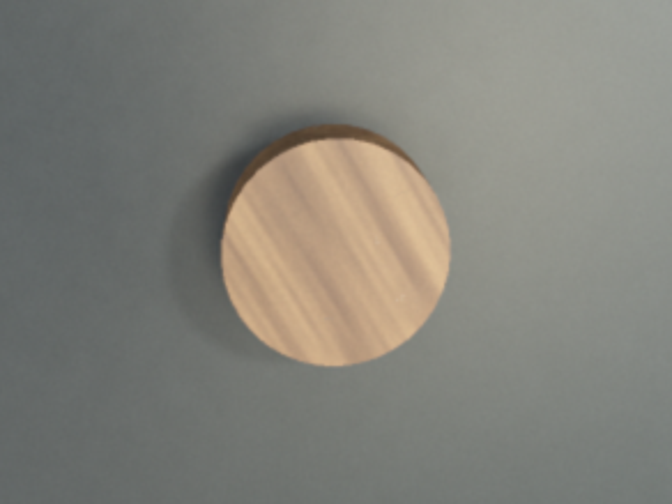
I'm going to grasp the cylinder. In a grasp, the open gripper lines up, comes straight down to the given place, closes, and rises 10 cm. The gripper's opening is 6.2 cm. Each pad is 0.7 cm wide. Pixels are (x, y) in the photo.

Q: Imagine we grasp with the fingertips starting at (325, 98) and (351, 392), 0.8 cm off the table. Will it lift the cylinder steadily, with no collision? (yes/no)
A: yes
